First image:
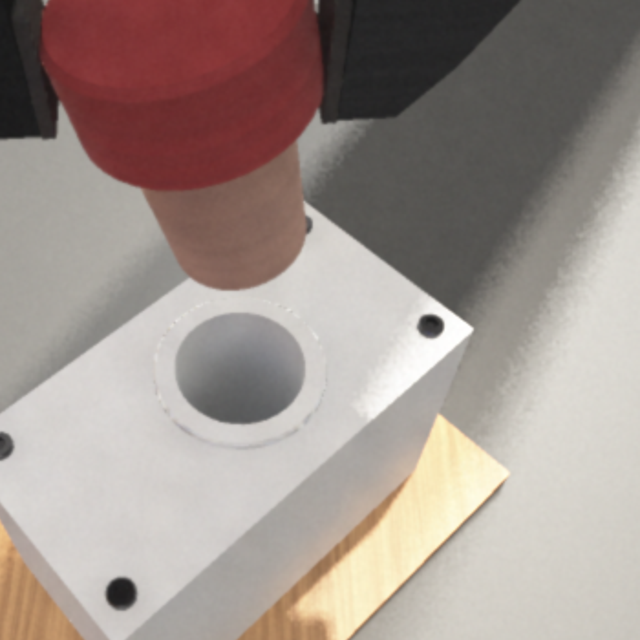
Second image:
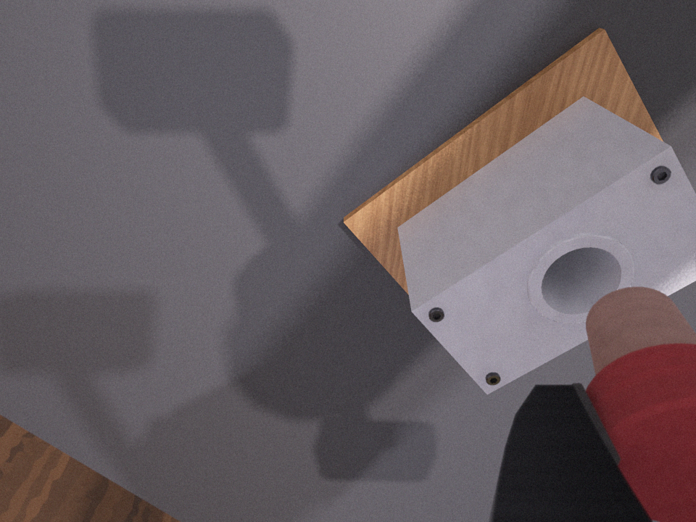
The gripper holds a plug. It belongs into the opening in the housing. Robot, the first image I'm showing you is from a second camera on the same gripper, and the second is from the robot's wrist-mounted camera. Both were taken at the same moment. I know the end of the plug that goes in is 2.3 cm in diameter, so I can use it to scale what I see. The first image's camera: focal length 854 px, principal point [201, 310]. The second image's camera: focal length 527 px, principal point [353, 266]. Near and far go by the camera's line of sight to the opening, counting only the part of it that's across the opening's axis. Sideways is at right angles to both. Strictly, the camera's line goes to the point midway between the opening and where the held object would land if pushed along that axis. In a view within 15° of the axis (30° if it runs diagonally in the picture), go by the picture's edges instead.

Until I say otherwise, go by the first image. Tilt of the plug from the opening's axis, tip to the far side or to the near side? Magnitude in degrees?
far side, 1°

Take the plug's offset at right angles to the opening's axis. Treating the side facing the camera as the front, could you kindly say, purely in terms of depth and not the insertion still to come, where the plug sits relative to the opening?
Behind it

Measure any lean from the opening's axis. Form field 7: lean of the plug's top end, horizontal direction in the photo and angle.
Left, 11°

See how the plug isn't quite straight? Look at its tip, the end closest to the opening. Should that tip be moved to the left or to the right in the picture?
Left
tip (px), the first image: [239, 235]
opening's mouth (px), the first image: [239, 366]
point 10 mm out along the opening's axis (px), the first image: [240, 334]
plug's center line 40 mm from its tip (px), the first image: [176, 23]
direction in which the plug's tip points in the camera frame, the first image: [0.22, 0.55, 0.81]
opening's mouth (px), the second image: [581, 282]
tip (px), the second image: [631, 322]
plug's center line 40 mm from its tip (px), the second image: [687, 452]
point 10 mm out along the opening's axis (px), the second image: [594, 300]
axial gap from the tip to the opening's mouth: 28.7 mm
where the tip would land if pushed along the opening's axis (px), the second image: [586, 264]
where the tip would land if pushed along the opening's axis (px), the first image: [238, 338]

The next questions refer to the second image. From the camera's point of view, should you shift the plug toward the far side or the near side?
The far side

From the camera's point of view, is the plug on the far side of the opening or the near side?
The near side

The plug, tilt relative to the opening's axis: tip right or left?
right

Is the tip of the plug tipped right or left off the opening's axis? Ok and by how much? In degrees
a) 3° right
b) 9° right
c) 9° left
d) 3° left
b
